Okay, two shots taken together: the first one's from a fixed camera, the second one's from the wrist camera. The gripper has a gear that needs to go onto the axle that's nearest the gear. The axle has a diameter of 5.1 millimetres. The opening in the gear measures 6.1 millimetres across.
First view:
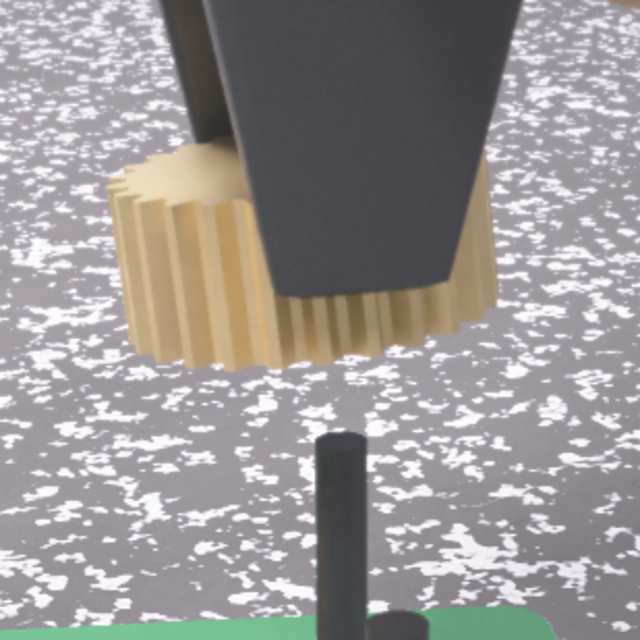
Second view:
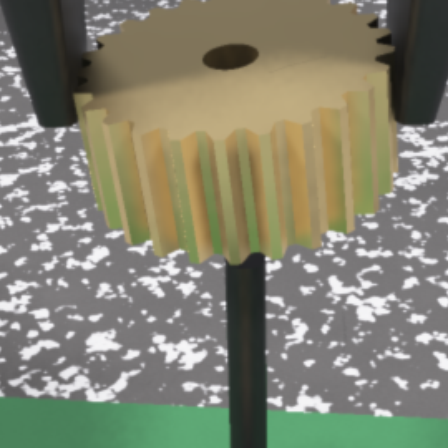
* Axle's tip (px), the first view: (341, 440)
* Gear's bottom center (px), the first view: (313, 315)
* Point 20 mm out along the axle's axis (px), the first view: (340, 240)
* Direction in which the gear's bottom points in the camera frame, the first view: [0.14, 0.94, 0.31]
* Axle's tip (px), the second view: (245, 258)
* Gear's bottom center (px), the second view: (244, 173)
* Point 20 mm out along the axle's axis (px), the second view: (242, 108)
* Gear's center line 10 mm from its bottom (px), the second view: (235, 96)
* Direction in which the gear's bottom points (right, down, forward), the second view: [0.13, 0.80, 0.59]
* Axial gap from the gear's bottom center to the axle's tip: 13 mm
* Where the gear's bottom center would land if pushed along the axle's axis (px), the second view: (246, 269)
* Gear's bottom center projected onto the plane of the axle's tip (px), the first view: (314, 443)

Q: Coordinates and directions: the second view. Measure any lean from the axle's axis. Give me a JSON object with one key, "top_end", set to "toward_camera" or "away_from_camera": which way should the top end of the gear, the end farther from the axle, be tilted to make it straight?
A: {"top_end": "away_from_camera"}

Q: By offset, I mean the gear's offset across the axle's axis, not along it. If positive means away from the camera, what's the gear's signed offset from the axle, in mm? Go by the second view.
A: -3 mm

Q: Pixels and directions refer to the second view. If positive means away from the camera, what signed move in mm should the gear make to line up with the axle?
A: +3 mm

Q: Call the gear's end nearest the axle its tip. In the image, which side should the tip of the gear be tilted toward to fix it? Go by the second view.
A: Left

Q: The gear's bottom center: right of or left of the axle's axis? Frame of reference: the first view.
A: Left
